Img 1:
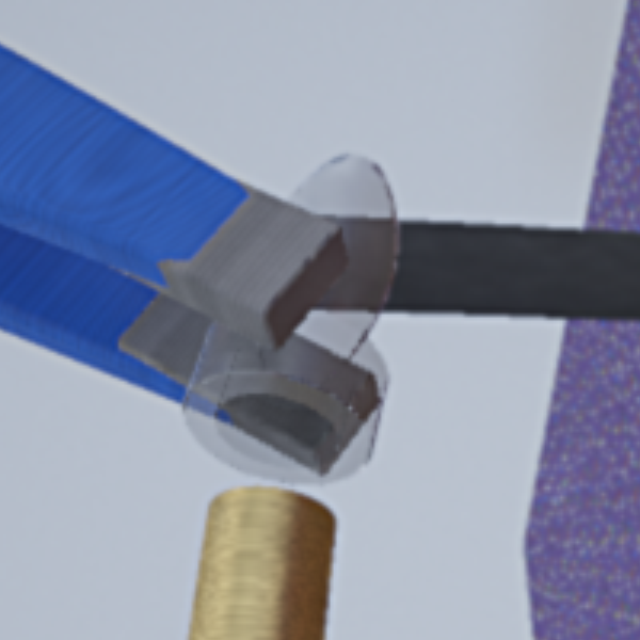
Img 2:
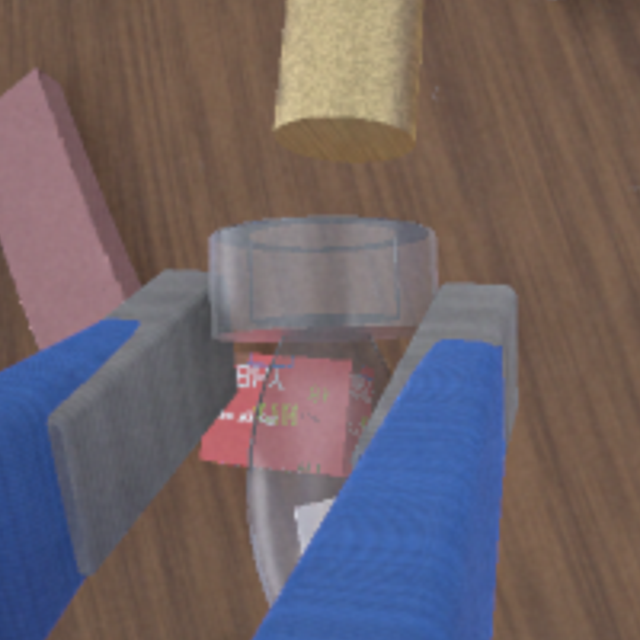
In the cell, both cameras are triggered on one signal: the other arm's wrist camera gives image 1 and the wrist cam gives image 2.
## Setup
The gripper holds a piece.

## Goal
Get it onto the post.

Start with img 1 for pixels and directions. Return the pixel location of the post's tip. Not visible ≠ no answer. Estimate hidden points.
x=272, y=517
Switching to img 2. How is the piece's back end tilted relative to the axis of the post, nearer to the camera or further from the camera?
further
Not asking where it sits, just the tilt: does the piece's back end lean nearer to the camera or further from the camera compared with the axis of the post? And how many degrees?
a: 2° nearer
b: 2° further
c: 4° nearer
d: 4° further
d
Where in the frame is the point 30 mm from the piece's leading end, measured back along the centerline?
x=335, y=492
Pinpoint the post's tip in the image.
x=344, y=140
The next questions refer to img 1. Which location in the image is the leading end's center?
x=276, y=433
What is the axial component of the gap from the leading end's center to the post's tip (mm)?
12.0 mm
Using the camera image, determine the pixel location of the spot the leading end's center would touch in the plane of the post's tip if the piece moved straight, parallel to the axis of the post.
x=264, y=510
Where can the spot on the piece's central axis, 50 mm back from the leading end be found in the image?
x=352, y=185
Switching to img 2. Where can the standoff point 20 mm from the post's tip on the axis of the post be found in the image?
x=336, y=304
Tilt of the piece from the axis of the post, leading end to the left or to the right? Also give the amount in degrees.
left, 5°
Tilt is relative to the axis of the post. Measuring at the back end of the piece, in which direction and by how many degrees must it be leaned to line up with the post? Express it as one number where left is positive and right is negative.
+5°
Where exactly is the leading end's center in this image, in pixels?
x=322, y=236
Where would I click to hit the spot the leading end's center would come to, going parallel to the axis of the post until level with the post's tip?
x=328, y=139
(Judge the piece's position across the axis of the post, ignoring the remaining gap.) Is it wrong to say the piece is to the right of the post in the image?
Yes
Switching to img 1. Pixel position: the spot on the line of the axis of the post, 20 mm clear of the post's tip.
x=291, y=391
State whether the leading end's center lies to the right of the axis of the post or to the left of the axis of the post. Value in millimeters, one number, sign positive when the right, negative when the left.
-1.2
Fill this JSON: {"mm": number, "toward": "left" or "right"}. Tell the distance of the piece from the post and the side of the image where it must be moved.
{"mm": 1.2, "toward": "right"}
